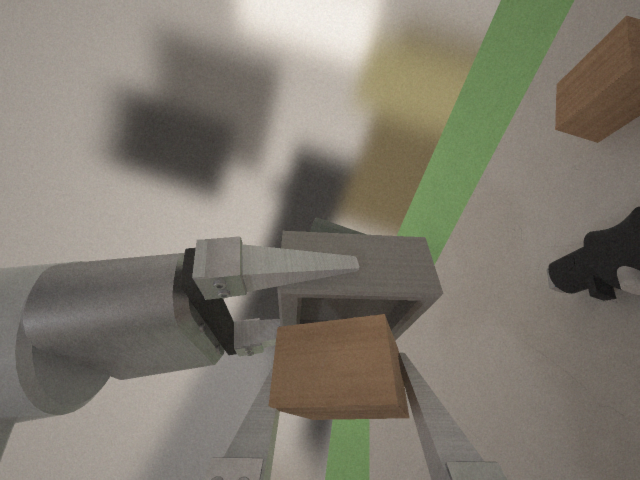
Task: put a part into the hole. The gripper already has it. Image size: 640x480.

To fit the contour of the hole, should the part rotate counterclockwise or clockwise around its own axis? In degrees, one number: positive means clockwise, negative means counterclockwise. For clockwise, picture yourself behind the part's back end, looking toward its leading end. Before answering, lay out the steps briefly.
Across its leading end, its midline runs from (298, 342) to (392, 333)
Matched to the hole, that would run from (294, 336) to (390, 340)
So it's rolled about 25° counterclockwise
Final answer: 25
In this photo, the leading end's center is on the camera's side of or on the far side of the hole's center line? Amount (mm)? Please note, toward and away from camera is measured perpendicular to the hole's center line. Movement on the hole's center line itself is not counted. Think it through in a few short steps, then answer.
Leading end at (343, 338), hole at (351, 322)
Gap along the axis ≈ 9.4 mm
Pushed straight in, it lands at (341, 320)
Its miss has a component of 2.2 px towards the camera
Scale that way ≈ 0.65 px/mm
Offset = 2.2 / 0.65 = 3.4 mm
Final answer: camera's side, 3.4 mm
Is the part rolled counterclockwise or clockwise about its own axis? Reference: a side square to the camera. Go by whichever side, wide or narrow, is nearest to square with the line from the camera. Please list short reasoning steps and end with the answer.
Across its leading end, its midline runs from (298, 342) to (392, 333)
Square to the camera, that would run from (294, 339) to (392, 337)
So it's rolled about 15° counterclockwise
Final answer: counterclockwise
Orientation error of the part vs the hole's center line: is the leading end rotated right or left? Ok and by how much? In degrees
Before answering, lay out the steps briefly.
Leading end at (343, 338)
30 mm back along its center line: (345, 405)
If it were straight, that would be at (347, 405)
The difference has a component of 1.6 px left
At about 2.21 px/mm, that's 1.6 / 2.21 = 0.7 mm
Its back end leans asin(0.7 / 30) = 1° that way, so its leading end points right
Final answer: right, 1°
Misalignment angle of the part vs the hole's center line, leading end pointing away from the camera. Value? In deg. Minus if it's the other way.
1
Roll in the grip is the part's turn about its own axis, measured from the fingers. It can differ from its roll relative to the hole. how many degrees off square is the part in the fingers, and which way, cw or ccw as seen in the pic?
20° ccw
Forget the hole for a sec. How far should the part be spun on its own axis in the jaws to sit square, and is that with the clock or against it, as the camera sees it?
20 degrees with the clock
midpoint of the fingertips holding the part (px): (342, 355)
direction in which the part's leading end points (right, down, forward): [0.01, -0.78, 0.62]
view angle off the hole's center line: 70°
